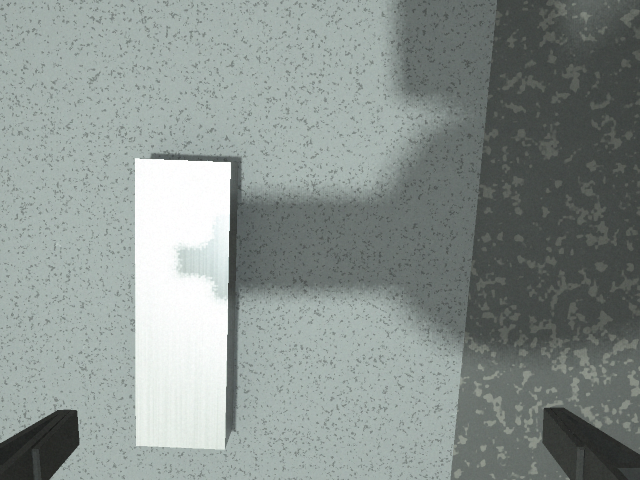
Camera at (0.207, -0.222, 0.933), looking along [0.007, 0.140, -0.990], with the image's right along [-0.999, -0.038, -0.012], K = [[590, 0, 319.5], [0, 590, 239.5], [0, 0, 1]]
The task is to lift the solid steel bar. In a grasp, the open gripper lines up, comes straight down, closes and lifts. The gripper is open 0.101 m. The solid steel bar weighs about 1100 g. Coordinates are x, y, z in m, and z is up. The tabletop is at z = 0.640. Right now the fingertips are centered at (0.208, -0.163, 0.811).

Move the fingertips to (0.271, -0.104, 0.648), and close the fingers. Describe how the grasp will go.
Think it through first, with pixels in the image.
Open fingertips: (92, 386) and (290, 385)
Their height above the table: 0.008 m
Way in: clear.
The fingers overlap it by 0.016 m from their tips.
Width at the pads: 0.043 m
Once gripped, the pads press on it head-on.
Weight: about 1100 g
Center of mass: (187, 303), 0.044 m horizontally from the middle of where it's gripped
That's more twist than the pads can resist.
Answer: It swings in the fingers, since they grip too far from its center of mass.

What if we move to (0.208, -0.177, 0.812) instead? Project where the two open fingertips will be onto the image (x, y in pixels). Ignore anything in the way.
(77, 366) and (548, 363)
